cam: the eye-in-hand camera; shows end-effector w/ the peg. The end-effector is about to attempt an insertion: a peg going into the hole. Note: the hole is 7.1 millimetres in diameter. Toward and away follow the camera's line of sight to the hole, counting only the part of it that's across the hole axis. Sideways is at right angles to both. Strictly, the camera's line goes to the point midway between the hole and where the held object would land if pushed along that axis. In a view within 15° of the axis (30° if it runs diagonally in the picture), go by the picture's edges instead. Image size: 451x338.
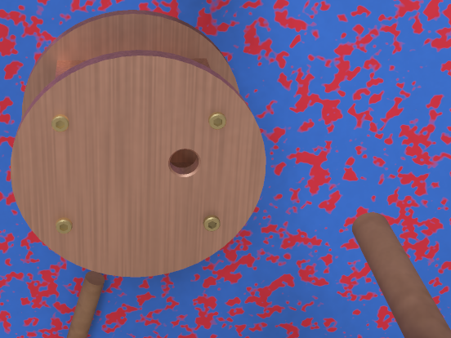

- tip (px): (369, 227)
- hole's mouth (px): (184, 163)
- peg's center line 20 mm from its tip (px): (414, 309)
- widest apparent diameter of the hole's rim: 29 px
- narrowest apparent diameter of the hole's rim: 25 px
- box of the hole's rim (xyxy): [170, 150, 198, 175]
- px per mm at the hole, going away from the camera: 3.6
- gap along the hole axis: 44 mm
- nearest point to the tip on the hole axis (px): (214, 288)
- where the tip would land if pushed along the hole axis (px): (299, 114)
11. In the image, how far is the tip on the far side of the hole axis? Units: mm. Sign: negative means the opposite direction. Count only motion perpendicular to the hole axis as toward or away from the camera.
-1
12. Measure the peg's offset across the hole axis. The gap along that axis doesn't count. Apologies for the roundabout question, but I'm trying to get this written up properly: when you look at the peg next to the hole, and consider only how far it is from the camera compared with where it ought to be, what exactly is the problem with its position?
It's too close to the camera
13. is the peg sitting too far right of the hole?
yes
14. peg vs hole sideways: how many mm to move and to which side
30 mm, left
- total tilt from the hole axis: 2.5°
